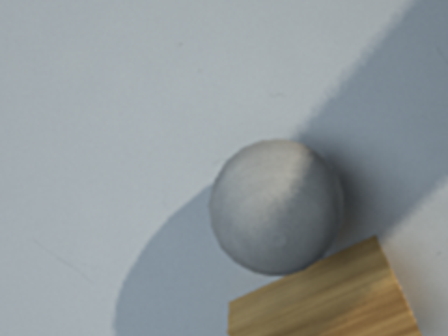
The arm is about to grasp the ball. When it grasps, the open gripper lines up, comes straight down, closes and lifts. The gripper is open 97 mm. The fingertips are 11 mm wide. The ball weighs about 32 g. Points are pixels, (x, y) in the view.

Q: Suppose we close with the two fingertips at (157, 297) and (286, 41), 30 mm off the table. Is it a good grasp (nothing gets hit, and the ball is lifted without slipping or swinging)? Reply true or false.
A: false
